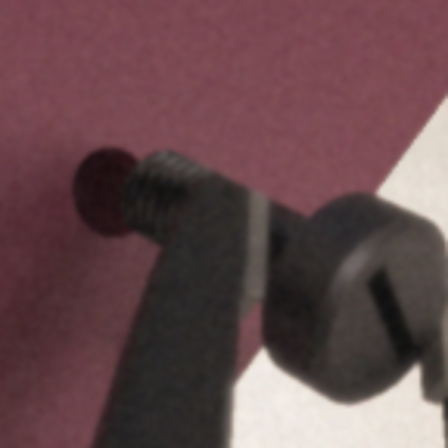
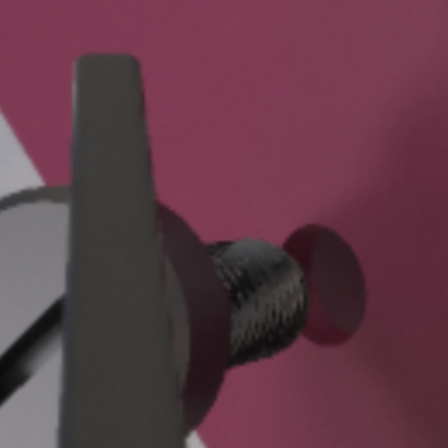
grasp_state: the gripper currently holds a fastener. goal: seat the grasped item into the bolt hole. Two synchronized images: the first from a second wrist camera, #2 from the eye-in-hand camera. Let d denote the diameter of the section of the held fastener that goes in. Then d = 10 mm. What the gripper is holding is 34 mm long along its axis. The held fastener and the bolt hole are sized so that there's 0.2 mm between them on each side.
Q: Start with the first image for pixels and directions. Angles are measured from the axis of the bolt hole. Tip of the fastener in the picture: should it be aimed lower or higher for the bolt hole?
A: lower
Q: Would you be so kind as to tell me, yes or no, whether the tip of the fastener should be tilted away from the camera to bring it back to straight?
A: Yes
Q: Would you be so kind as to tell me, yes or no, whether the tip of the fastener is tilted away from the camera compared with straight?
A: No
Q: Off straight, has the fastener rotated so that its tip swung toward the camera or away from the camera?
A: Toward the camera
